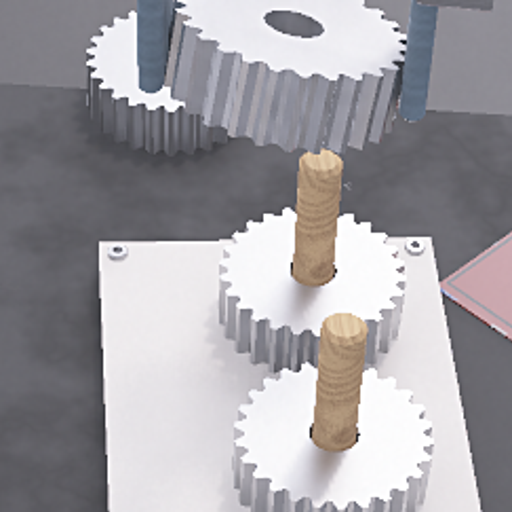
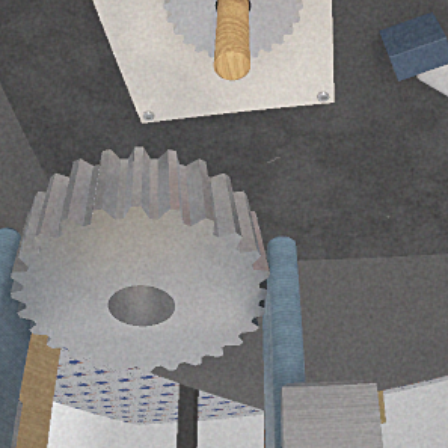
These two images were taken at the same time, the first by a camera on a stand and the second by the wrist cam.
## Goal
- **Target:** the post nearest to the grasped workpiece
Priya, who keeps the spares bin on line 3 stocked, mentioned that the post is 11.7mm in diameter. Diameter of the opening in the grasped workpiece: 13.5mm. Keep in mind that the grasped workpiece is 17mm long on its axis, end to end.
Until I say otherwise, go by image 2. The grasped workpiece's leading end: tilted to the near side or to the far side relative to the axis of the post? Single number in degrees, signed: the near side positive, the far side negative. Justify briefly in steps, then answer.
If it were straight, the grasped workpiece would be seen about 60° from end-on
It's seen about 45° from end-on
Its rear end leans 60 - 45 = 15° to the near side, so its leading end points to the far side
So: -15
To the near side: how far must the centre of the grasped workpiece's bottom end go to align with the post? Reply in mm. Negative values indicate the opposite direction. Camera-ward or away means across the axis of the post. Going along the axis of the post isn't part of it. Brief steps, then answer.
Image 2: leading end at [142, 245], post at [231, 69]
Image 1: leading end at [278, 96], post at [344, 324]
Let g be the gap along the axis, d the offset away from image 2's camera, and s the offset to the right in image 2
s ≈ -19.6 mm
In image 2 it looks 38.7 mm out along the axis: 0.62 g + 0.78 d + 0.08 s = 38.7
In image 1 it looks 48.7 mm out along the axis: 0.72 g - 0.69 d - 0.08 s = 48.7
Solving: g = 65.2 mm, d = -0.2 mm
So: -0.2
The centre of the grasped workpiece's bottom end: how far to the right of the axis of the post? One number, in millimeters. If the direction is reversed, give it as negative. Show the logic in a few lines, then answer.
Leading end at [142, 245], post at [231, 69]
Gap along the axis ≈ 65.4 mm
Pushed straight on, it lands at [169, 63]
Its miss has a component of 62.6 px left
Scale that way ≈ 3.19 px/mm
Offset = 62.6 / 3.19 = 19.6 mm
So: -19.6
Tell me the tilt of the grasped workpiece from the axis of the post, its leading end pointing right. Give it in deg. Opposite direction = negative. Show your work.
Leading end at [142, 245]
10 mm back along its center line: [141, 279]
If it were straight, that would be at [137, 285]
The difference has a component of 5.0 px right
At about 4.69 px/mm, that's 5.0 / 4.69 = 1.1 mm
Its rear end leans asin(1.1 / 10) = 6° that way, so its leading end points left
So: -6
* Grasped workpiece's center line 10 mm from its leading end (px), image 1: [287, 54]
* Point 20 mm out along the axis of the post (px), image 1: [350, 264]
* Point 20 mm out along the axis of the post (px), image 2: [231, 112]
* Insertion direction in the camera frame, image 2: [0.00, -0.79, 0.61]
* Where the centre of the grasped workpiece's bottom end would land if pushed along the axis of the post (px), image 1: [267, 310]
